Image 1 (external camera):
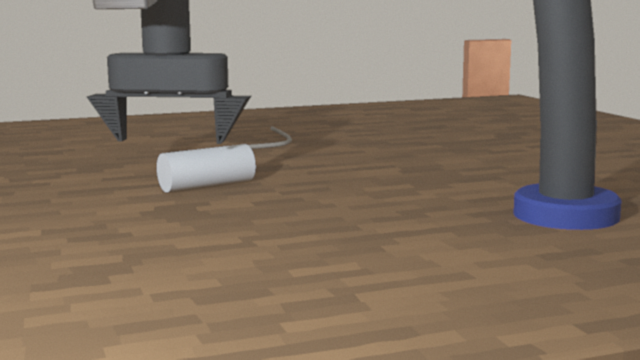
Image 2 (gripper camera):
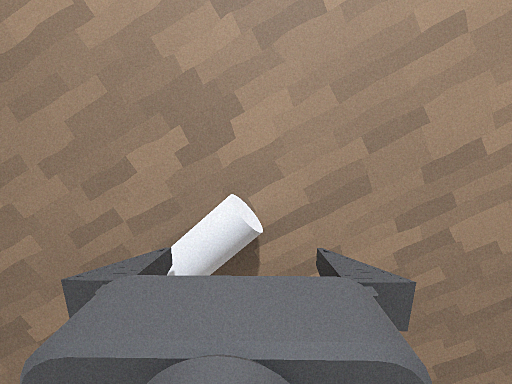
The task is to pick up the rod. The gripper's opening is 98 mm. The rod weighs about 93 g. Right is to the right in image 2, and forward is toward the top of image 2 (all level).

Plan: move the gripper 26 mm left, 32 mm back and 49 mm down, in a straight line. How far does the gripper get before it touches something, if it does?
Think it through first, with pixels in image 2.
Path of the gripper's tip: (243, 256) to (219, 260)
Height above the table: 47 mm to -2 mm
After 15 mm, a finger hits the rod at (171, 265).
Answer: About 15 mm
